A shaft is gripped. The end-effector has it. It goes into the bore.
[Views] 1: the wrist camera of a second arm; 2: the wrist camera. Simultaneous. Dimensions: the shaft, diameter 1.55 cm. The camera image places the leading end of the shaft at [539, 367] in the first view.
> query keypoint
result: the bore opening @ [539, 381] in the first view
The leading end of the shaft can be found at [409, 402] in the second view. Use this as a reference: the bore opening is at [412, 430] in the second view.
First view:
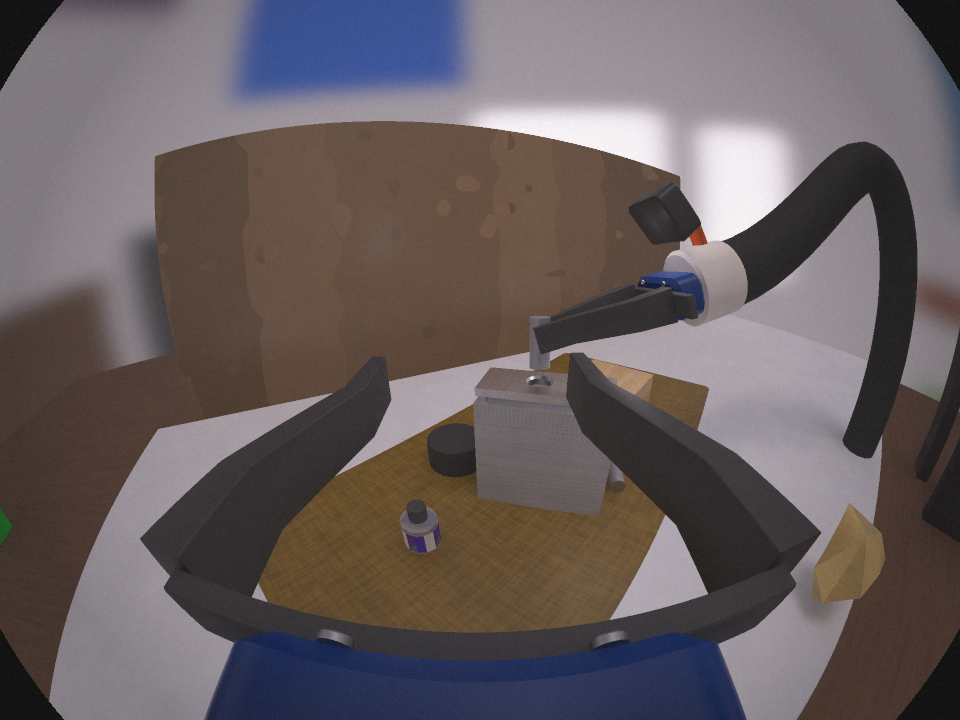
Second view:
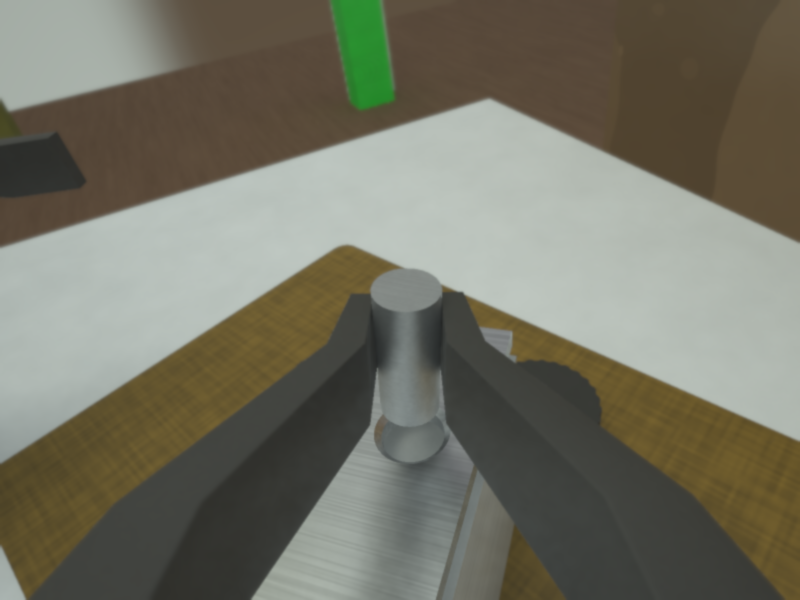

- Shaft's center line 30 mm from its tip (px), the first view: [539, 327]
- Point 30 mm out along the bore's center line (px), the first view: [541, 343]
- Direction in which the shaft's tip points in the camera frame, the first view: [0.03, 0.97, 0.25]
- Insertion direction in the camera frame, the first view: [0.03, 0.94, 0.35]
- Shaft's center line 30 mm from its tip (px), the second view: [407, 315]
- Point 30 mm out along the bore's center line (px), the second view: [396, 352]
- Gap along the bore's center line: 11.2 mm
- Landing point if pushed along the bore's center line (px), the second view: [415, 429]
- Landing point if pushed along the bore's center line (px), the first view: [539, 380]
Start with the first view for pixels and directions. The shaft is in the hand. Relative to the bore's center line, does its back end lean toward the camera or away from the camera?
Away
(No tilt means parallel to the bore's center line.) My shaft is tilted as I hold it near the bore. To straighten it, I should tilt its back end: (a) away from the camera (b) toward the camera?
b
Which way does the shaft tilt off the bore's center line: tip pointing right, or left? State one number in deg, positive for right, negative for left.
1
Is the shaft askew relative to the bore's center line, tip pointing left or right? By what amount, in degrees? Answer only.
Right, 1°
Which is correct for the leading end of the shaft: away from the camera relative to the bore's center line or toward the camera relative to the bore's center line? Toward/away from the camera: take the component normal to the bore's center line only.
Away
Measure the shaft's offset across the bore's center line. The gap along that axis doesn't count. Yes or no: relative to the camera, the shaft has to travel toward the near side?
Yes
